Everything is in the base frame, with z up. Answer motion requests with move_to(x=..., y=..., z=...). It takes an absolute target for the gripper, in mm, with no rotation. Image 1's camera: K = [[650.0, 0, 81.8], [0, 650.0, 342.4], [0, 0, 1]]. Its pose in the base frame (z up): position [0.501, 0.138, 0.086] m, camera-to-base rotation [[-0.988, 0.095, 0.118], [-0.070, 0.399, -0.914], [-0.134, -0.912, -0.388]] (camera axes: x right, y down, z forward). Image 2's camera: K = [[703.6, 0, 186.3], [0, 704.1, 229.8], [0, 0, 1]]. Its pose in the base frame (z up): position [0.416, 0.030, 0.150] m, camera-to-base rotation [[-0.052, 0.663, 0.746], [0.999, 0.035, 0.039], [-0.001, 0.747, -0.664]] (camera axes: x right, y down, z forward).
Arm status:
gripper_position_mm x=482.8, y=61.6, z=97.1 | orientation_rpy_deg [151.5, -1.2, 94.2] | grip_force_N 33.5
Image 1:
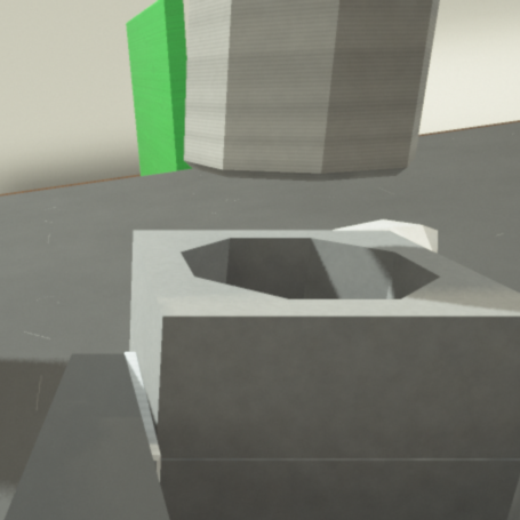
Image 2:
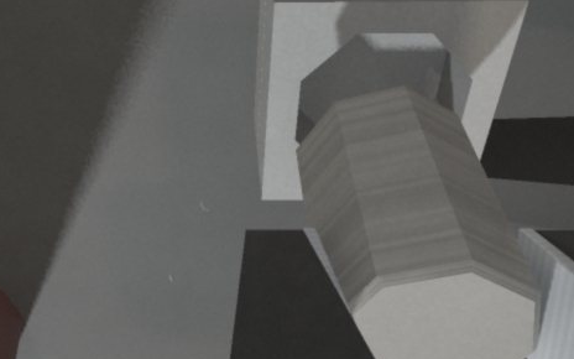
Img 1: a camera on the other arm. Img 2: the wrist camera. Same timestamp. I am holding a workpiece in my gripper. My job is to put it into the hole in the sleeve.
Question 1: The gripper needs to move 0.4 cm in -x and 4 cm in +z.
move_to(x=478.8, y=61.6, z=137.1)
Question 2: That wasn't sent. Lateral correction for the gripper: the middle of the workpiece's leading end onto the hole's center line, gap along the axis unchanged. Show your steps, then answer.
Now at x=482.8, y=61.6, z=97.1
Move by x=-1.3, y=2.1, z=-0.1
x: 482.8 - 1.3 = 481.5
y: 61.6 + 2.1 = 63.7
z: 97.1 - 0.1 = 97.0
=> move_to(x=481.5, y=63.7, z=97.0)
